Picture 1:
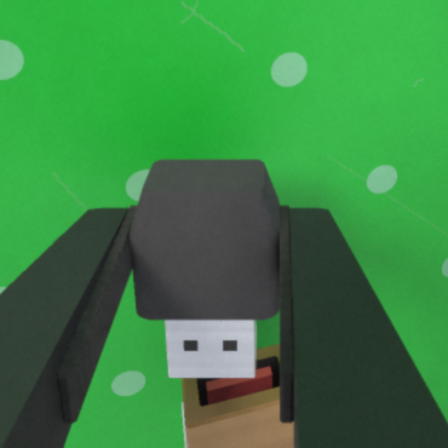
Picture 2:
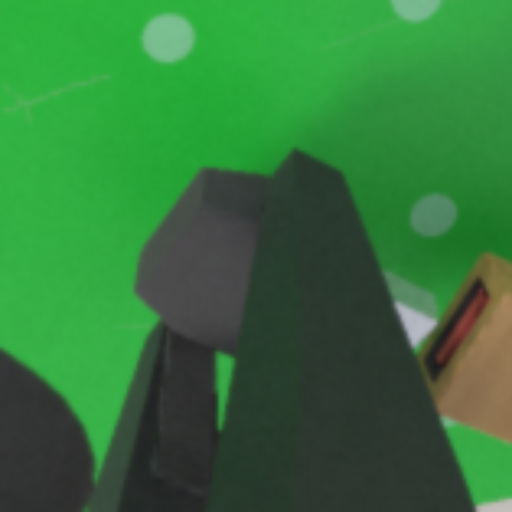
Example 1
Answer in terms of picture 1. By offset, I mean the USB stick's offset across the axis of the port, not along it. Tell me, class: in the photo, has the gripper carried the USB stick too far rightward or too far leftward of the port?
It has carried it too far leftward.

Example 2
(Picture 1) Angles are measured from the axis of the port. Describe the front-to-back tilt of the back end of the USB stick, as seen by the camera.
Leaning away from the camera

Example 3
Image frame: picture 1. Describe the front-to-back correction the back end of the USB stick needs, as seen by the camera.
Leaning toward the camera

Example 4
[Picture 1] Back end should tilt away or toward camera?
toward

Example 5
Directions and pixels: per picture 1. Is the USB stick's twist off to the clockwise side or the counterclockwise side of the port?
clockwise

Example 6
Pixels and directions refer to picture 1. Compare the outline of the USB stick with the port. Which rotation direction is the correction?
Counterclockwise

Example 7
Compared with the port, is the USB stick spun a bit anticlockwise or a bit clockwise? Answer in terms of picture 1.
clockwise
